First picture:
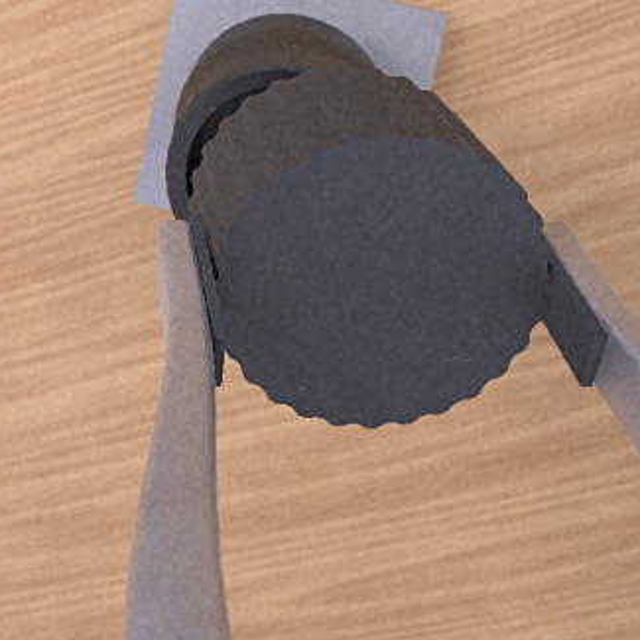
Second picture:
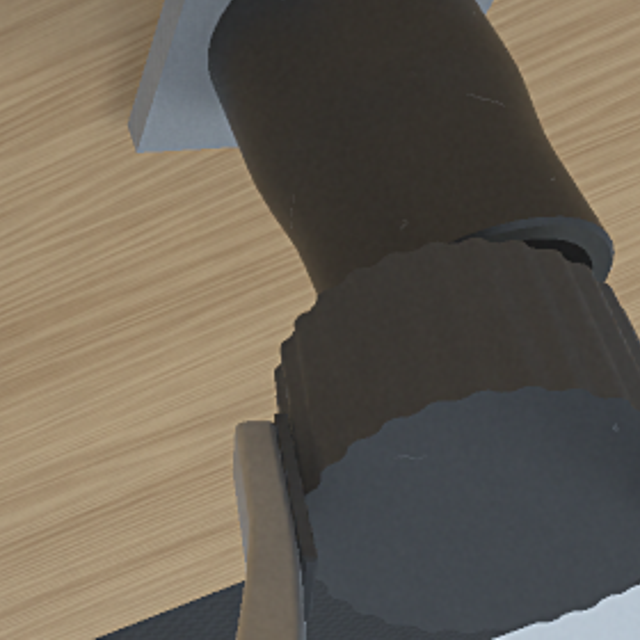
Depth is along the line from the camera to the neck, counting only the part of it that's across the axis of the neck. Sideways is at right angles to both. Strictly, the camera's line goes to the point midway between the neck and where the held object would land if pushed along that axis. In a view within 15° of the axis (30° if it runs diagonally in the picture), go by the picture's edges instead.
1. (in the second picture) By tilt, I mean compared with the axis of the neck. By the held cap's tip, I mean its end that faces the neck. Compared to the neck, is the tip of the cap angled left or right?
Right.
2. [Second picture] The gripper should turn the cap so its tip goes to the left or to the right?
So the tip goes to the left.
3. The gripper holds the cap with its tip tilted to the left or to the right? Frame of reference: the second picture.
The tip is tilted to the right.
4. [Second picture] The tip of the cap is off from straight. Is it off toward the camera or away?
away
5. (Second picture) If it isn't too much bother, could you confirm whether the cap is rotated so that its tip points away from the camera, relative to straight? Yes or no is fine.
Yes
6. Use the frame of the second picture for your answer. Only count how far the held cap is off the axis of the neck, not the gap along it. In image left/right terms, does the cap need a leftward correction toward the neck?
No
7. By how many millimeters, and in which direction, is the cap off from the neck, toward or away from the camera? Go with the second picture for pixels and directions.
4.0 mm toward the camera
